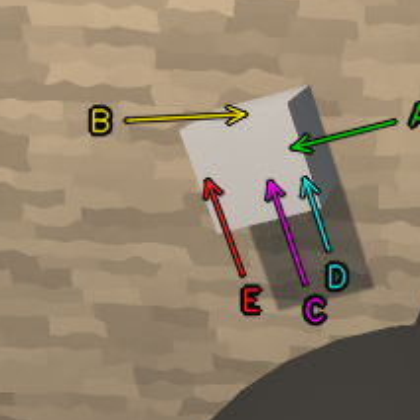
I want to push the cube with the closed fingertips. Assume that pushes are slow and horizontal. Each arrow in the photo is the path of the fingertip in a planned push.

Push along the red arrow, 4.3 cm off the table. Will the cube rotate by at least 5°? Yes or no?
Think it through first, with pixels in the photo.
The push goes from (242, 275) to (207, 180).
In the photo, it goes mostly up.
The center of mass is at (265, 155). Projected to the push's height, it's at (257, 164).
The push's line passes left of the center of mass.
Pushing up, left of the center of mass, turns it clockwise.
Answer: Yes
